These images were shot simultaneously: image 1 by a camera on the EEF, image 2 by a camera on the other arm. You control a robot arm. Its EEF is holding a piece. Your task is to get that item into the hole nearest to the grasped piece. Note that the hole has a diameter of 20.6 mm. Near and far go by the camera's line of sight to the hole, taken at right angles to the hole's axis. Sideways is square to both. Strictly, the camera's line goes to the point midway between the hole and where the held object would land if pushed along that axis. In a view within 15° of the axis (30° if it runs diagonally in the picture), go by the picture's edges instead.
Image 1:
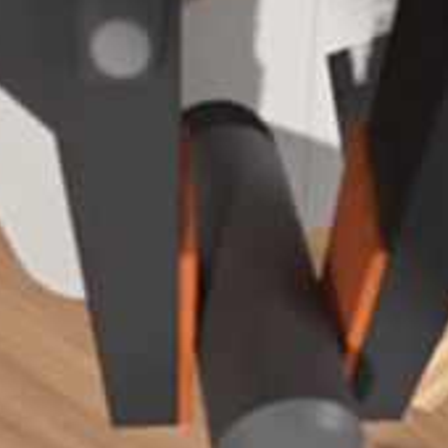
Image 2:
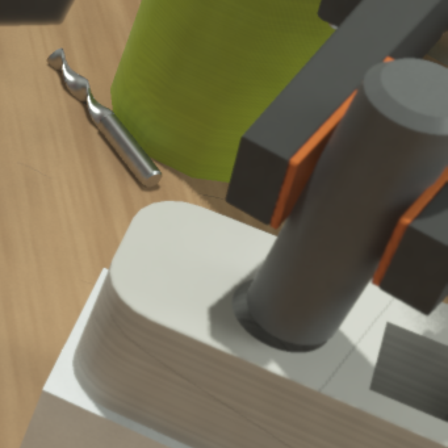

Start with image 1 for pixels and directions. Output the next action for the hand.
Swing the piece's back end 3° toward the viewer, pivoting on its tip. Move the piece 1.2 mm to the left and 1.1 mm toward the viewer. Then push it straight in.
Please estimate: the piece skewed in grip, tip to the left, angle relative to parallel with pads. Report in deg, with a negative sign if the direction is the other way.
4
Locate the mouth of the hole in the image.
(214, 167)
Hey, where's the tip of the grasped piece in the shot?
(224, 177)
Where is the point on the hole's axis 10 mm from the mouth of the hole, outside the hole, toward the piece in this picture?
(222, 201)
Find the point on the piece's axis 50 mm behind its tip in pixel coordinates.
(276, 400)
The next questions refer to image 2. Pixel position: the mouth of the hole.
(281, 314)
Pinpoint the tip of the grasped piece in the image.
(289, 314)
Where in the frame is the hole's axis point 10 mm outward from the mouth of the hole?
(300, 282)
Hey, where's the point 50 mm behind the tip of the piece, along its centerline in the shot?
(395, 138)
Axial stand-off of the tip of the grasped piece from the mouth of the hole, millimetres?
1.9 mm
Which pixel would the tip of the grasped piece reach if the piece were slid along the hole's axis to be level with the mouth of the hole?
(285, 320)
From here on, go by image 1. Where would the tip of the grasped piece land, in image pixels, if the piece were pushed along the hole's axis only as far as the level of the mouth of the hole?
(222, 171)
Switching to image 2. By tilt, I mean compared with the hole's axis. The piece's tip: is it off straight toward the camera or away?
Away, by 3°.
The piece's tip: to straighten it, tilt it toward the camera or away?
Toward, by 3°.
